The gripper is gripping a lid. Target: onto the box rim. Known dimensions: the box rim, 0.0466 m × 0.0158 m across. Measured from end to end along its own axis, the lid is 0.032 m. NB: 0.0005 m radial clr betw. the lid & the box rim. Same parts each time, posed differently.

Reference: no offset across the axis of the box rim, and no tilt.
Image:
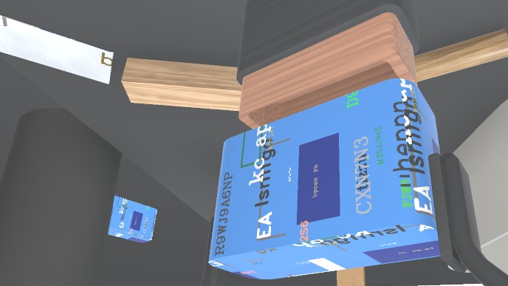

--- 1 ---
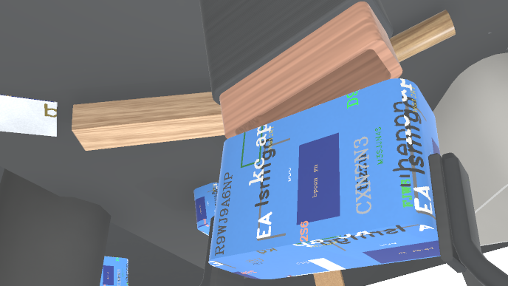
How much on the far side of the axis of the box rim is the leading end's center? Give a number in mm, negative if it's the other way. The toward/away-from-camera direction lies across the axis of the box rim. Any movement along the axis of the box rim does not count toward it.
3
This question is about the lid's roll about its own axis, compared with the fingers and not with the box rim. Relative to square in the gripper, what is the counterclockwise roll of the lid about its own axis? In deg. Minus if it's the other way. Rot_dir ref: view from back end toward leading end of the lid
0.0
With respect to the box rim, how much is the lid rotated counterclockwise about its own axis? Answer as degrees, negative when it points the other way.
0.0
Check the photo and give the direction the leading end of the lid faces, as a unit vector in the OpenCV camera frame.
[0.02, -0.90, 0.44]
